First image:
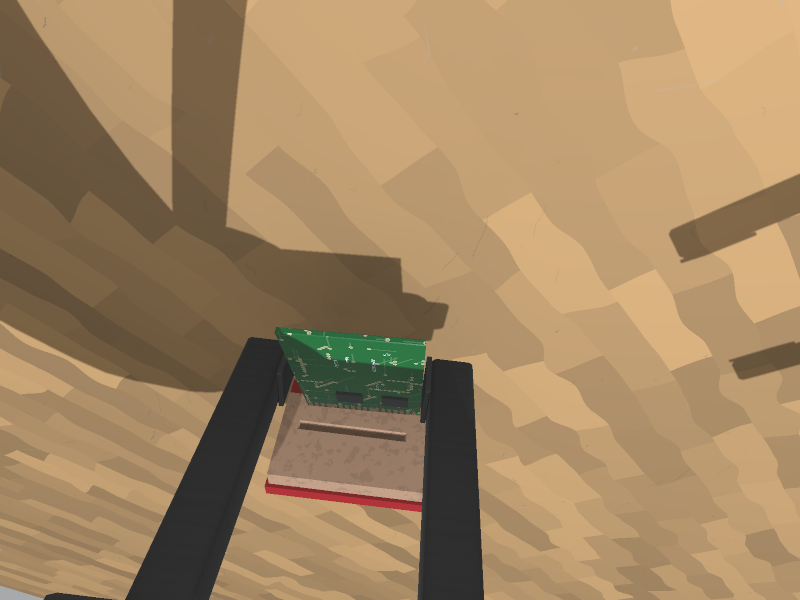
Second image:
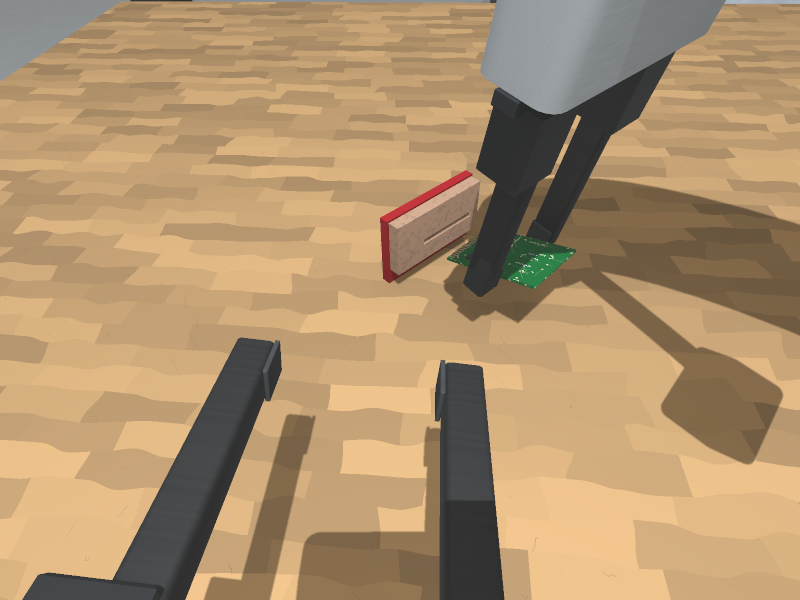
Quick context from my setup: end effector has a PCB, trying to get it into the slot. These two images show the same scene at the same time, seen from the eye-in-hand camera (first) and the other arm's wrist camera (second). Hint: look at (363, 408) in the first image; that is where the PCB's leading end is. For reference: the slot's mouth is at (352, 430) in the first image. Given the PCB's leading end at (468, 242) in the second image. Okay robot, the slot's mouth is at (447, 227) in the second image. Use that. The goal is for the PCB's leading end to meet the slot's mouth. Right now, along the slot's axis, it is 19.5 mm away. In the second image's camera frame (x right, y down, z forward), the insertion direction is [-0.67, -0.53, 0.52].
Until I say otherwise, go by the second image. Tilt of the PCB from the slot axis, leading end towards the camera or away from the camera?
away
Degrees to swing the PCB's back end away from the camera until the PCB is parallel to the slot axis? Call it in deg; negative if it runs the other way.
8
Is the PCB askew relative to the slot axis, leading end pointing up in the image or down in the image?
down
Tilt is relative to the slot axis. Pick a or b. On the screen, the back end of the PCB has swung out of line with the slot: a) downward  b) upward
b
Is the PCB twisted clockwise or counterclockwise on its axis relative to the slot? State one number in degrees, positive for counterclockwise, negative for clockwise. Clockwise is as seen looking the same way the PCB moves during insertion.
0
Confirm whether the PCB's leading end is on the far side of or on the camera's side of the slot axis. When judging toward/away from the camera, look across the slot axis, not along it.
camera's side
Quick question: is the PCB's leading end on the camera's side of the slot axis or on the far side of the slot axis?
camera's side
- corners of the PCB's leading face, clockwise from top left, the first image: (309, 400), (420, 411), (419, 416), (308, 405)
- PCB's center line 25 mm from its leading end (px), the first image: (358, 380)
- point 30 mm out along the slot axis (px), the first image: (353, 383)
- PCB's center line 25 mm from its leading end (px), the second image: (505, 253)
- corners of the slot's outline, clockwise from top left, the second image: (424, 240), (469, 212), (469, 215), (424, 243)
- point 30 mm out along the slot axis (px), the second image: (487, 251)
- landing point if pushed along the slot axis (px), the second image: (443, 227)
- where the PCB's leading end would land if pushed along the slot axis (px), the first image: (362, 437)
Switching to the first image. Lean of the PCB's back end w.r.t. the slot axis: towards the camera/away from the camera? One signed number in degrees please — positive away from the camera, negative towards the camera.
-14
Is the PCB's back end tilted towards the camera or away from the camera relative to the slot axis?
towards
